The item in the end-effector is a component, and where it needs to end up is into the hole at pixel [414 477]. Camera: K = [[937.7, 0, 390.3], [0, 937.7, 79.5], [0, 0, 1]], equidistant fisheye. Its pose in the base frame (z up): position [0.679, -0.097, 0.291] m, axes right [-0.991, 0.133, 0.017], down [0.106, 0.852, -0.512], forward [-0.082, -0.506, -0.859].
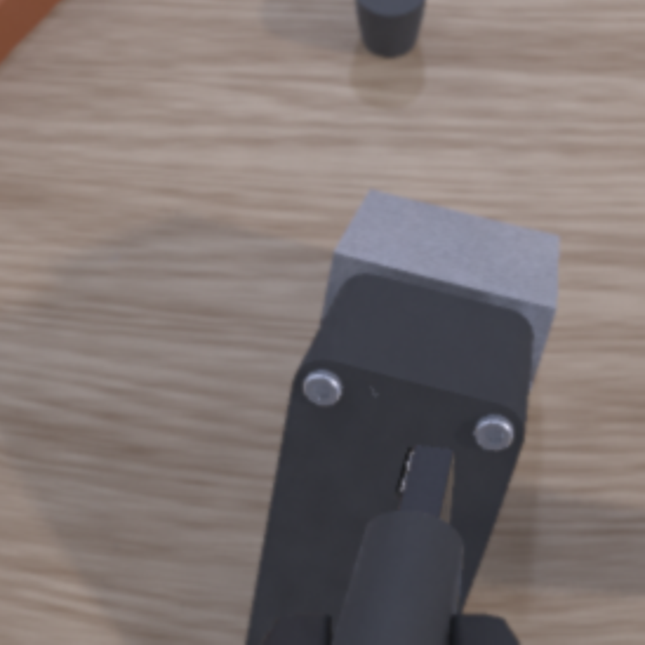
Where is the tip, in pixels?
[433, 480]
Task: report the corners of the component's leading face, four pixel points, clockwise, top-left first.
[414, 442], [454, 447], [451, 514], [413, 510]
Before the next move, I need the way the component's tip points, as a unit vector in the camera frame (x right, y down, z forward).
[0.20, -0.41, 0.89]
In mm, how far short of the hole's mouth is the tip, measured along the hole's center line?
46.1 mm
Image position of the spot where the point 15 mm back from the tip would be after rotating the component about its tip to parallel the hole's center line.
[412, 566]
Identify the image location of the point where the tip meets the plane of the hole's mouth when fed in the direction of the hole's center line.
[473, 302]
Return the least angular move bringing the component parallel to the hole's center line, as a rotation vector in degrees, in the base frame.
[10, -4, -1]
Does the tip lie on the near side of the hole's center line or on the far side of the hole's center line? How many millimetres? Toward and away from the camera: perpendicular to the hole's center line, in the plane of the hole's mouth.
37.2 mm to the near side
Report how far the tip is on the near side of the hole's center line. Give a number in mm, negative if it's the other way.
37.2
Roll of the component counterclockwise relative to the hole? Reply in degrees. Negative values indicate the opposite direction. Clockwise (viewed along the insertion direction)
10
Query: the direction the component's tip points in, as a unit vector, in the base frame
[-0.31, -0.77, -0.55]
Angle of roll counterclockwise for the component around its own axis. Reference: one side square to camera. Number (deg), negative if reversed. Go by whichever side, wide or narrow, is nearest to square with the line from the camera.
7
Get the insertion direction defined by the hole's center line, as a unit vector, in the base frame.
[-0.28, -0.66, -0.70]
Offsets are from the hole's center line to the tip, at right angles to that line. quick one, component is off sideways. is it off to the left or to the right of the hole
to the right
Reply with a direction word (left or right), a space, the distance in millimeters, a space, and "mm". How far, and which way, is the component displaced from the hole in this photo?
right 2.7 mm
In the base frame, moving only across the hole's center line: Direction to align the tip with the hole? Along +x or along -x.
+x
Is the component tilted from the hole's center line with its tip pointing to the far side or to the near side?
Near side
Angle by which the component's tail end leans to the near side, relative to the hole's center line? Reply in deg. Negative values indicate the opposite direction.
-11
